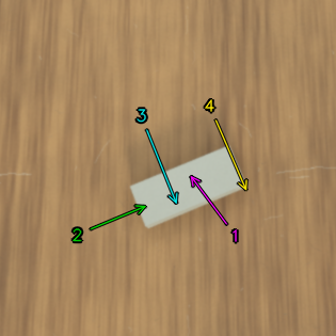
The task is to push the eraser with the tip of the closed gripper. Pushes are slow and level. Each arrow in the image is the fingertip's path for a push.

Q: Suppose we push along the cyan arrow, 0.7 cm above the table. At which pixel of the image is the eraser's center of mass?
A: (188, 186)

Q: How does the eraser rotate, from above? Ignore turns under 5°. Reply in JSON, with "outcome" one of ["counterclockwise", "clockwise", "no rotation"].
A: {"outcome": "counterclockwise"}
